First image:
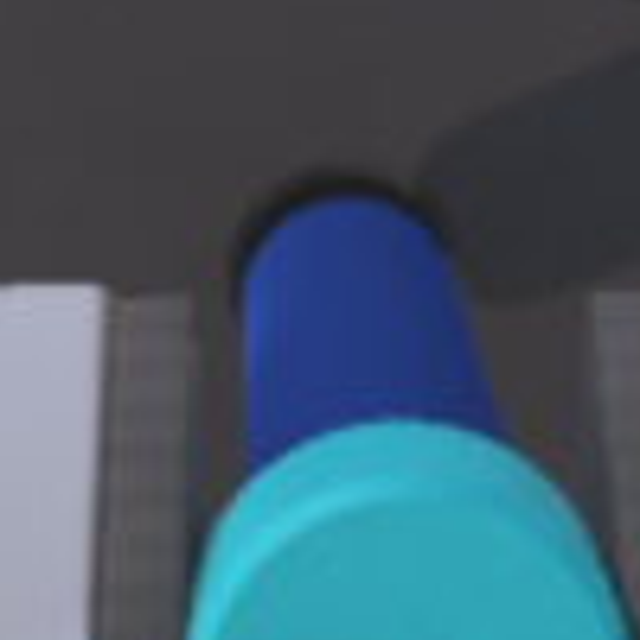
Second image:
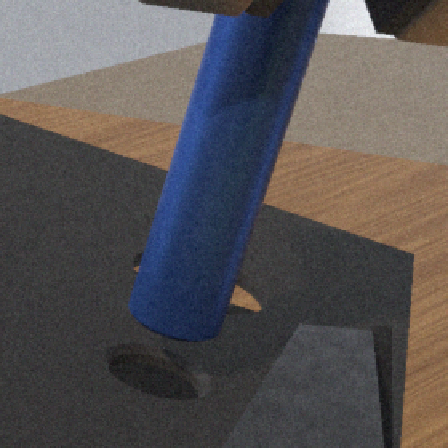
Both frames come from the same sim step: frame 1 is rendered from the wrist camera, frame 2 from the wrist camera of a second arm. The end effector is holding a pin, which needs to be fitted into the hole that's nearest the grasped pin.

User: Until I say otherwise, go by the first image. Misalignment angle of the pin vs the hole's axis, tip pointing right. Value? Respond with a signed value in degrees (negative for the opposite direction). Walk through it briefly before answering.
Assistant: Tip at [349, 299]
30 mm back along its center line: [376, 477]
If it were straight, that would be at [378, 472]
The difference has a component of 1.2 px left
At about 31.03 px/mm, that's 1.2 / 31.03 = 0.0 mm
Its back end leans asin(0.0 / 30) = 0° that way
Answer: 0
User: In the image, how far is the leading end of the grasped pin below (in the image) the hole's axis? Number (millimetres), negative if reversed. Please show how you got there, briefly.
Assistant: Tip at [349, 299], hole at [345, 277]
Gap along the axis ≈ 5.2 mm
Pushed straight in, it lands at [345, 277]
Its miss has a component of 0.1 px down in the image
Scale that way ≈ 22.61 px/mm
Offset = 0.1 / 22.61 = 0.0 mm
Answer: 0.0
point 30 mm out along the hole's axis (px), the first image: [371, 435]
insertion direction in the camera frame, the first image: [-0.03, -0.13, 0.99]
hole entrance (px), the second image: [157, 370]
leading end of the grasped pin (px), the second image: [173, 321]
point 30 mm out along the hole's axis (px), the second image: [253, 62]
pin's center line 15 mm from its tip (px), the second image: [221, 169]
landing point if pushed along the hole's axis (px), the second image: [157, 370]
